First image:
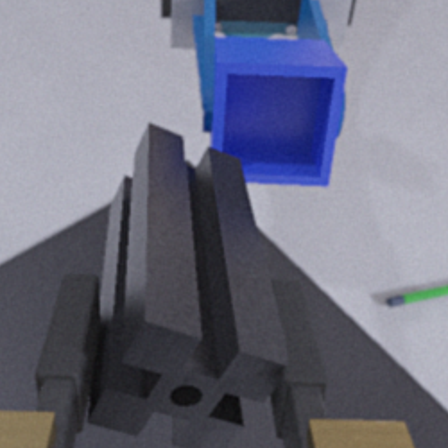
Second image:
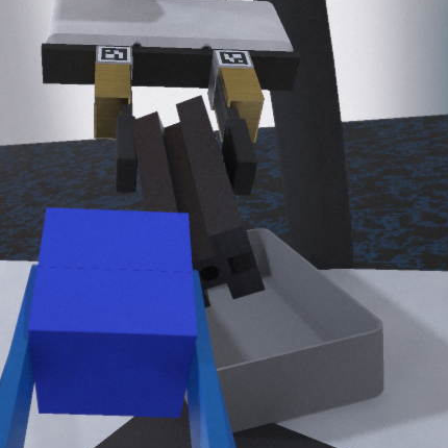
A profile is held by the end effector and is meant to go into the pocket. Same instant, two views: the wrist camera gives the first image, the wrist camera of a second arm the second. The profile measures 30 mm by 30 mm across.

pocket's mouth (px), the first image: [275, 127]
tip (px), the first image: [174, 181]
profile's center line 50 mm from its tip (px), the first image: [180, 285]
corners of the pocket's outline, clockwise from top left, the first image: [227, 73], [335, 77], [320, 177], [220, 173]
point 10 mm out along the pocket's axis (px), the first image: [278, 138]
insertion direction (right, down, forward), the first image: [0.04, -0.47, 0.88]
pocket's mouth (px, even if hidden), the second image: [115, 258]
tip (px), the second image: [209, 273]
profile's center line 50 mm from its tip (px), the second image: [188, 183]
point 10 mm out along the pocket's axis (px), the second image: [116, 233]
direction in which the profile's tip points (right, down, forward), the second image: [0.07, 0.65, -0.76]
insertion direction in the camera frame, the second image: [-0.01, 0.72, -0.69]
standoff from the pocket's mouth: 9 mm
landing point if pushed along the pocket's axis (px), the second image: [211, 295]
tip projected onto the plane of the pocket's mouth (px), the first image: [175, 170]
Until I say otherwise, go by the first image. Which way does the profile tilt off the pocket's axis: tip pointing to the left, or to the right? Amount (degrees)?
left, 3°
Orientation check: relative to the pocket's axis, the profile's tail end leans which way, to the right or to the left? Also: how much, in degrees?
right, 3°
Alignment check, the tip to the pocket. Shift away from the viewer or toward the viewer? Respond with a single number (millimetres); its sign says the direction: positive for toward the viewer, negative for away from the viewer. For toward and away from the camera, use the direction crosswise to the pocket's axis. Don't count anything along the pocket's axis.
+11
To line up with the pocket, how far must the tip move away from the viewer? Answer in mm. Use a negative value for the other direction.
-11
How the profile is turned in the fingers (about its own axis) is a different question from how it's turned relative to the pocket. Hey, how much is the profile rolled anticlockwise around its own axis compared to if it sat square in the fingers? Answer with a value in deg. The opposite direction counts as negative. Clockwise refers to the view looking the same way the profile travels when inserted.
-23
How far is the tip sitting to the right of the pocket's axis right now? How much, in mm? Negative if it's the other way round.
-32
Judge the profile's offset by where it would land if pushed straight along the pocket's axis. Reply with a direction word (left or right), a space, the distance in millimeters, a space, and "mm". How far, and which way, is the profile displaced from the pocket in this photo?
left 32 mm
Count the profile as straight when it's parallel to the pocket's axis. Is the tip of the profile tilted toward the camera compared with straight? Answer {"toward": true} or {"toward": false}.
{"toward": true}
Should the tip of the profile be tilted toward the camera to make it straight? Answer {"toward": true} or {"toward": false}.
{"toward": false}
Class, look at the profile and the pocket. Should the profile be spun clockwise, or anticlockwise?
anticlockwise
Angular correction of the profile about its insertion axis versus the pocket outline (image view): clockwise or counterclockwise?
counterclockwise
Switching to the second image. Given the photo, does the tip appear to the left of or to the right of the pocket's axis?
right
